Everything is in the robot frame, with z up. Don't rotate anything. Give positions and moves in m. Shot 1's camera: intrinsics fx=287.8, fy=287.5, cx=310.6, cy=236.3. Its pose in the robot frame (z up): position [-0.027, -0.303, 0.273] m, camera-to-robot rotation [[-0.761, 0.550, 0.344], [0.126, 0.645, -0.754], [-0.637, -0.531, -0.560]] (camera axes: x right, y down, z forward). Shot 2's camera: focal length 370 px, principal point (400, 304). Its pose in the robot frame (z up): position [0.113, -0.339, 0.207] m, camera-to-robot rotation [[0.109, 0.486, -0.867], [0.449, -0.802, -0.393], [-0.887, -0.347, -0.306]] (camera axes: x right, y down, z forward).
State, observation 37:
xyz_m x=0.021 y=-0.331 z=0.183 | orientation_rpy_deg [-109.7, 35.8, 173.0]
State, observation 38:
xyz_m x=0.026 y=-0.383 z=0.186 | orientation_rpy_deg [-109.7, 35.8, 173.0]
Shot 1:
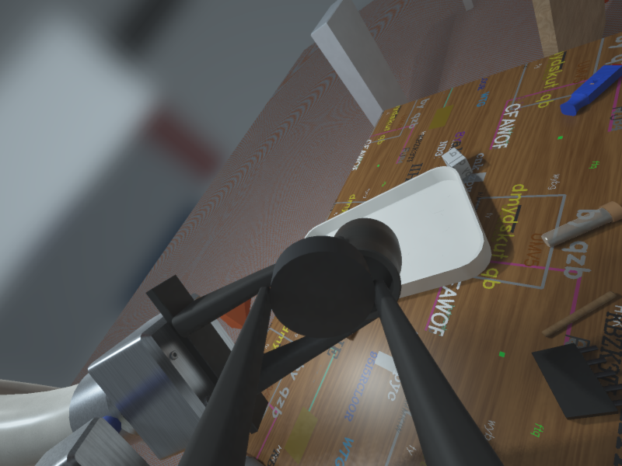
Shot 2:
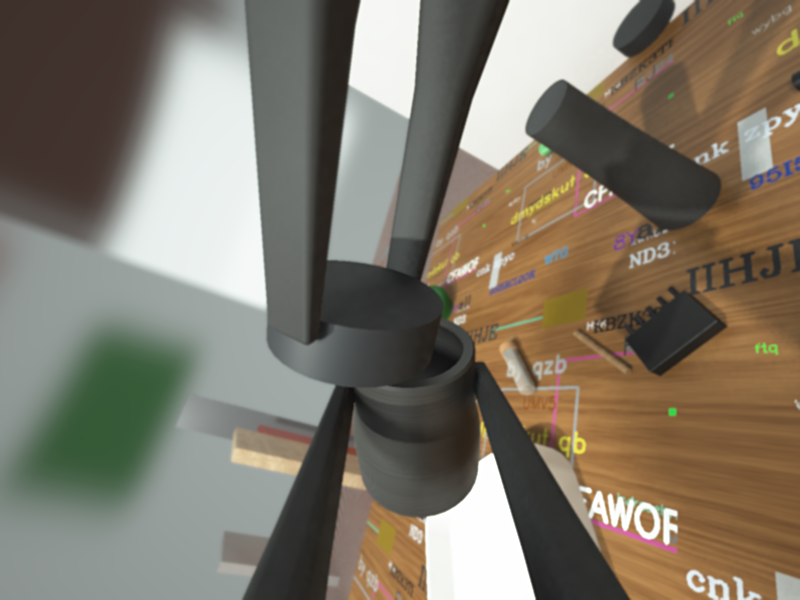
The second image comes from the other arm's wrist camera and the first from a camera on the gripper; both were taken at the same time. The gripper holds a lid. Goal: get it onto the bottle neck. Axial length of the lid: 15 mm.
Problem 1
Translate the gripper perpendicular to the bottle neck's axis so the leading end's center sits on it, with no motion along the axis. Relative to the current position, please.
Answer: x=-0.009 y=0.009 z=-0.015

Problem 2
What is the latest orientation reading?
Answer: [-109.7, 35.8, 173.0]

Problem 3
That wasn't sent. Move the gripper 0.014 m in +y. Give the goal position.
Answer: x=0.026 y=-0.369 z=0.186
